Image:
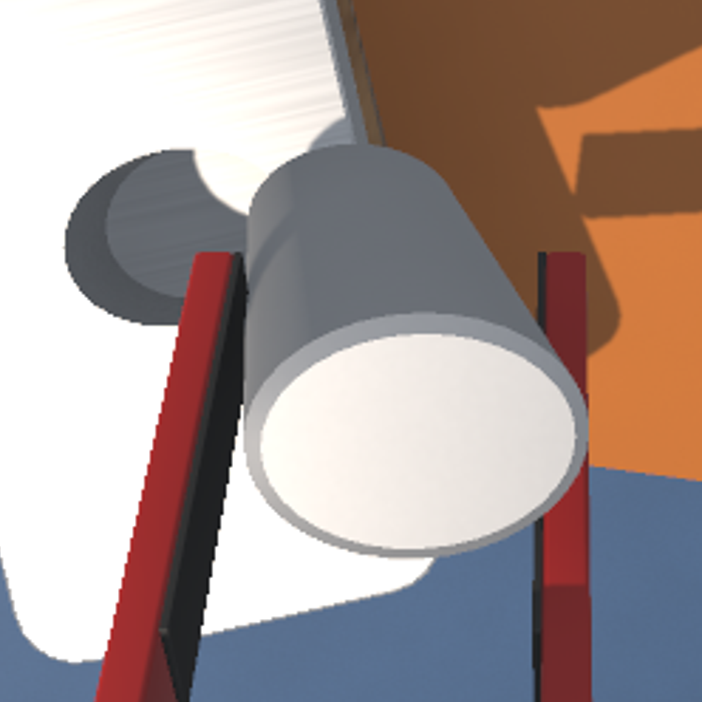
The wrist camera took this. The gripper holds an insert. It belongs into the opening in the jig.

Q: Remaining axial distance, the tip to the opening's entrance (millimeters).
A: Unclear when looking along the axis: about 0 to 21 mm. A side view would help.
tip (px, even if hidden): [353, 218]
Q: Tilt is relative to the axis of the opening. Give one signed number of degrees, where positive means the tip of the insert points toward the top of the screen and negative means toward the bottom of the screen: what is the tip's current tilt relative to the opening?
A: 5.6
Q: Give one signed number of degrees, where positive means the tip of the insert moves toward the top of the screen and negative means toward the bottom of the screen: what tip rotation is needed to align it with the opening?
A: -5.6
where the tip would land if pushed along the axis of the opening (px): [357, 213]
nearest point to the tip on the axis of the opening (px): [168, 244]
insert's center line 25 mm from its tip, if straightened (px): [340, 238]
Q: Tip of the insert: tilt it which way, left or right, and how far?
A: 5.9° to the right
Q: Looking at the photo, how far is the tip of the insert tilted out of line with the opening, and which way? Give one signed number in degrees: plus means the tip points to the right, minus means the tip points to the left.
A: -5.9°
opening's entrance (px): [178, 237]
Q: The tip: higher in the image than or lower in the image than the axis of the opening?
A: higher
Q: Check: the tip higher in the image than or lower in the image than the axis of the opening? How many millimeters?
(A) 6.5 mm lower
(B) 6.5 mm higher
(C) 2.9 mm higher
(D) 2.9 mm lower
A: C
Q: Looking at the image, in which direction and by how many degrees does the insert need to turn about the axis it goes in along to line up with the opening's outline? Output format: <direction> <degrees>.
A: counterclockwise 12.4
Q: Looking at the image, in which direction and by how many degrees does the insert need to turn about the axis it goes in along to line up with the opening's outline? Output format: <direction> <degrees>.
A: counterclockwise 12.4
